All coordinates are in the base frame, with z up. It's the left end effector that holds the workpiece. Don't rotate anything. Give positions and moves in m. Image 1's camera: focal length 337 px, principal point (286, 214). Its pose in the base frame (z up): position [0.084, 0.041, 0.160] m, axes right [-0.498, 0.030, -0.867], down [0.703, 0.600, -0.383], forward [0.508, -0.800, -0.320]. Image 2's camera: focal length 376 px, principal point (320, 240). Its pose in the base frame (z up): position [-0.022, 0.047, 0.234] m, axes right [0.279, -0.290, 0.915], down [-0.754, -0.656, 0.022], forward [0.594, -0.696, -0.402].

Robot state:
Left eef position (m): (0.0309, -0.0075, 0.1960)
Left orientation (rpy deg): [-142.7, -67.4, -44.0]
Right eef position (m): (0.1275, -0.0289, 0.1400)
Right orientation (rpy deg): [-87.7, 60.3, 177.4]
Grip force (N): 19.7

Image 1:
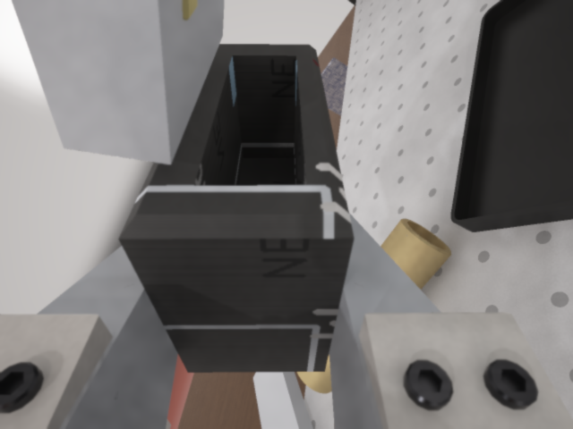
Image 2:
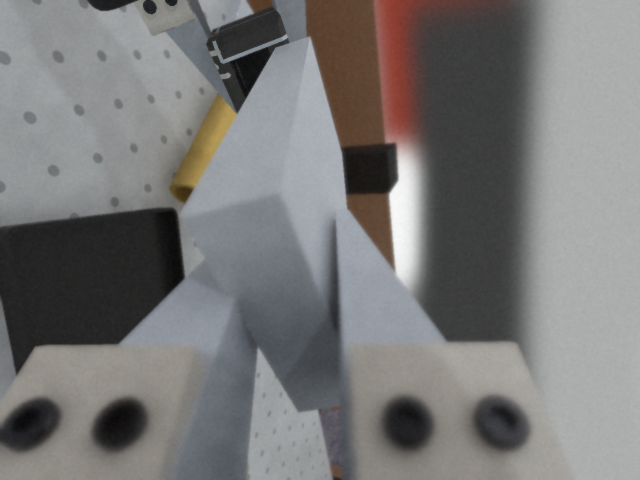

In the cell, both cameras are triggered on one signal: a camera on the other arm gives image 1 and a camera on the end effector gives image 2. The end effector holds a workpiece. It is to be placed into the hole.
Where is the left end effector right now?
(0.0309, -0.0075, 0.1960)

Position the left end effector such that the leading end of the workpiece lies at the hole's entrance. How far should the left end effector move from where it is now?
(-0.0040, -0.0004, -0.0166)

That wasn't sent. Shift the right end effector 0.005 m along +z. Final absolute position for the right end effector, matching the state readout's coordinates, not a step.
(0.1275, -0.0289, 0.1450)
